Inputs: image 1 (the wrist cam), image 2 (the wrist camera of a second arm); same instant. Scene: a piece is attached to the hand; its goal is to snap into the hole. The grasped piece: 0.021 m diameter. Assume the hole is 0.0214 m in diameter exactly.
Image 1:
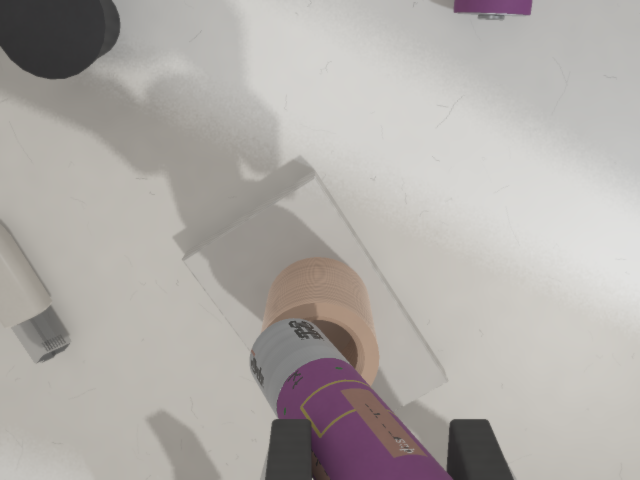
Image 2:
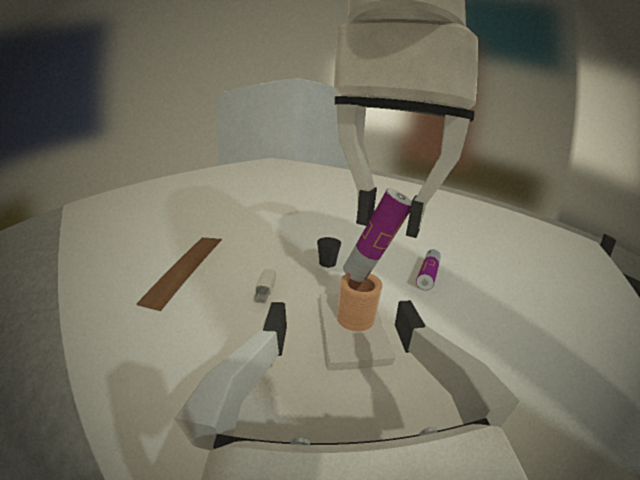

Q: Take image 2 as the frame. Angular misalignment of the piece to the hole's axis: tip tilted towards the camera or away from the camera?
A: away

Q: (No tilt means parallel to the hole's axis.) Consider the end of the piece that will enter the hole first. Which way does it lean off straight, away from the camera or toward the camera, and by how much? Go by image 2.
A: Away from the camera, 6°

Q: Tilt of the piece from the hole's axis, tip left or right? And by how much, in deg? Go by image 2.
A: left, 20 deg

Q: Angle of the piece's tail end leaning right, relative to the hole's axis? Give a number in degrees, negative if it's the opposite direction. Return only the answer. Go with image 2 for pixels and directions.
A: 20

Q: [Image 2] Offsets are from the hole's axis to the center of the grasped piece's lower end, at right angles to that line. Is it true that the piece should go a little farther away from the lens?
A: No

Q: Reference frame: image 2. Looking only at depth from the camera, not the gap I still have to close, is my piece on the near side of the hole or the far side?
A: It's on the far side.
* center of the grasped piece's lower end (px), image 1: (288, 355)
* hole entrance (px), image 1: (318, 359)
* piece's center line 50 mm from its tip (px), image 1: (369, 467)
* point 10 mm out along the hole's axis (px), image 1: (318, 377)
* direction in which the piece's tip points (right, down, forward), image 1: [-0.36, -0.30, 0.89]
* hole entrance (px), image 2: (361, 282)
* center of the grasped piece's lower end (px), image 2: (355, 272)
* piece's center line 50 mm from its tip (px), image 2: (386, 221)
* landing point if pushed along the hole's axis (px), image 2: (354, 277)
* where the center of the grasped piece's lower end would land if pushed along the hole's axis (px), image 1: (289, 347)
